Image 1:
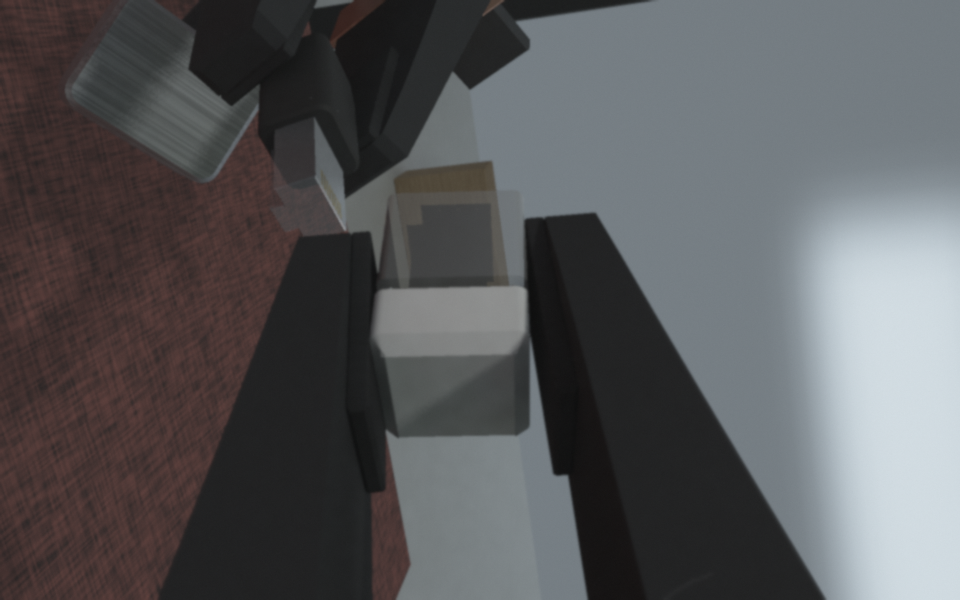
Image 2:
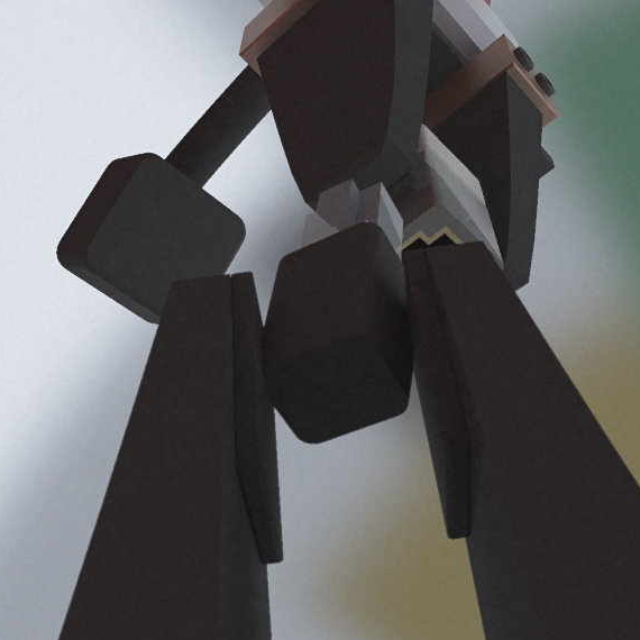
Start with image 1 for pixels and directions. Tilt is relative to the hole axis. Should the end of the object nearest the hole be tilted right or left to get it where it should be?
left
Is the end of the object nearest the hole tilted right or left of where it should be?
right
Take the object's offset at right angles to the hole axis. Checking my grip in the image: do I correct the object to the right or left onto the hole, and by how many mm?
Right, 21 mm
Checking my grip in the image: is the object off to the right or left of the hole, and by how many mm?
Left, 21 mm
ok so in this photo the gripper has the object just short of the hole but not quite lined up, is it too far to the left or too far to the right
too far to the left
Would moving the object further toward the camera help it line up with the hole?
Yes
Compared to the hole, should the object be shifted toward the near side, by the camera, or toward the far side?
Toward the near side, 8 mm.
